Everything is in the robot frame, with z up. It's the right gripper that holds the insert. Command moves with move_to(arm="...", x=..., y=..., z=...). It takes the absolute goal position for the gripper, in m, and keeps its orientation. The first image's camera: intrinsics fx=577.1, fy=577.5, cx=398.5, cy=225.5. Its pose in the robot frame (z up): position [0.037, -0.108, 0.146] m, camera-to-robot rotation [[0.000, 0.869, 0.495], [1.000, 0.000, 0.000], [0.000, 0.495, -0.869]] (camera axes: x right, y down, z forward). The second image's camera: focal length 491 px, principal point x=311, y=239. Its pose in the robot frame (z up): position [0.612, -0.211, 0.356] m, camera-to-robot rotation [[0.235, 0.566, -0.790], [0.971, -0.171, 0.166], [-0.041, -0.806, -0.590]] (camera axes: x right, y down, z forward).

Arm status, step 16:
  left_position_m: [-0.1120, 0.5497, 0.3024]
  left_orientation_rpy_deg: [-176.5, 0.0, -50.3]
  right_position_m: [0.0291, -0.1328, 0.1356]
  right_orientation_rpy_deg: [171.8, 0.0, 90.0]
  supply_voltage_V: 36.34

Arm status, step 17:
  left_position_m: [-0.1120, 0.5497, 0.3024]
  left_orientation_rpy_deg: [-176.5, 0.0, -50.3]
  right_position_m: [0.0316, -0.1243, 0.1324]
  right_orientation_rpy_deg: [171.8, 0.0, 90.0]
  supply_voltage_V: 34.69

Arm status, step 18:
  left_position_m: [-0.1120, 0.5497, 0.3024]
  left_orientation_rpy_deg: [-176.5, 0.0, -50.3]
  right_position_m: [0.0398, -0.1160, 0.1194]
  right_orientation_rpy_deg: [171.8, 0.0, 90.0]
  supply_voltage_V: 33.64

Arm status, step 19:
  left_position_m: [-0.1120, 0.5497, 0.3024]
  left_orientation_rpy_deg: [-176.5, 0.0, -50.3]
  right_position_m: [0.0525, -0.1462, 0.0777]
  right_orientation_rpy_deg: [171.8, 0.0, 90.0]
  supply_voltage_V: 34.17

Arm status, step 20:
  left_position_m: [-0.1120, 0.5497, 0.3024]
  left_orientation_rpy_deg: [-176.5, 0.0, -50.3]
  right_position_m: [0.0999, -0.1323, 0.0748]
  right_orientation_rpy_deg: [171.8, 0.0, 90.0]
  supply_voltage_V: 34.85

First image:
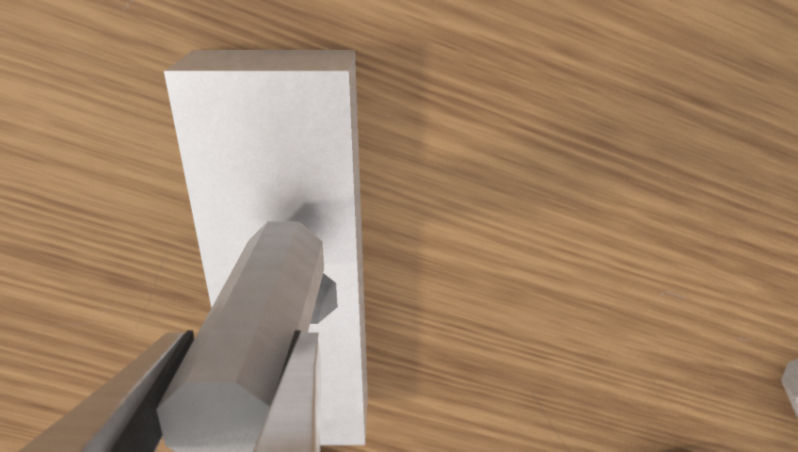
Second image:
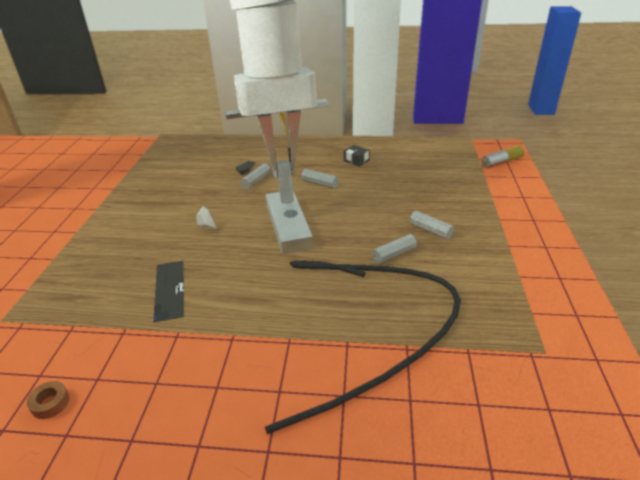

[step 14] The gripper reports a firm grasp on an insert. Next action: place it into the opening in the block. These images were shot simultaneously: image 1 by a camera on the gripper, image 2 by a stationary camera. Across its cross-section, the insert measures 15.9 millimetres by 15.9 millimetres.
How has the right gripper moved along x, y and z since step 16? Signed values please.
[0.0708, 0.0005, -0.0608]
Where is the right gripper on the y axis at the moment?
-0.1323
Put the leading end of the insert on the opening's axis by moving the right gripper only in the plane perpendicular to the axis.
move_to(arm="right", x=0.1166, y=-0.1319, z=0.0748)
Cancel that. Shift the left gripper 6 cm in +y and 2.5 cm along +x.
move_to(arm="left", x=-0.0870, y=0.6097, z=0.3024)
